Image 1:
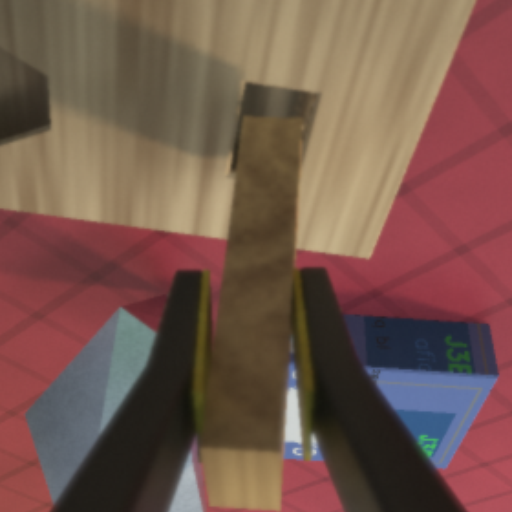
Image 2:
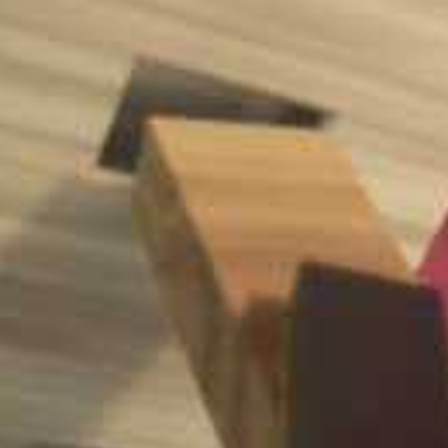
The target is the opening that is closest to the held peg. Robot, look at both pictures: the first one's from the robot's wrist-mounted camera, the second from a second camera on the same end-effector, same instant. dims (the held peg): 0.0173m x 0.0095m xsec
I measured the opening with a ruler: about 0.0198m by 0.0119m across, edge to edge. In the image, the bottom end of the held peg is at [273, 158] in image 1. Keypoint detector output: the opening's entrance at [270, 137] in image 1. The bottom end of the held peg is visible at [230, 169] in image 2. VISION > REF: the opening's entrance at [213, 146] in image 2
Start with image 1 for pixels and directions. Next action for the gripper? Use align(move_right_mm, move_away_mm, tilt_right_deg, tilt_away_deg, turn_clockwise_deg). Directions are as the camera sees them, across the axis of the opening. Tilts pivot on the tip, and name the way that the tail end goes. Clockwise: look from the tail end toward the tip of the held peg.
align(-0.5, -0.2, 2, -2, 10)
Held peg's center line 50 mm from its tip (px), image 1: [248, 419]
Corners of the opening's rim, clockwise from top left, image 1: [244, 84], [316, 95], [293, 184], [229, 175]
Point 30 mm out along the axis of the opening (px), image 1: [265, 267]
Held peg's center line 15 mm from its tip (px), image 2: [277, 267]
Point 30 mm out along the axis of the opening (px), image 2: [303, 335]
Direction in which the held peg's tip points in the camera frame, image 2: [-0.32, -0.67, 0.67]
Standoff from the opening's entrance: 5.2 mm
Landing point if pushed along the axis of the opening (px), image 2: [216, 141]
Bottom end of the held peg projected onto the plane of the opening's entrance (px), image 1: [273, 138]
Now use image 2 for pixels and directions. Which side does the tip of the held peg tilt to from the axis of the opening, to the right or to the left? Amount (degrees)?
0°
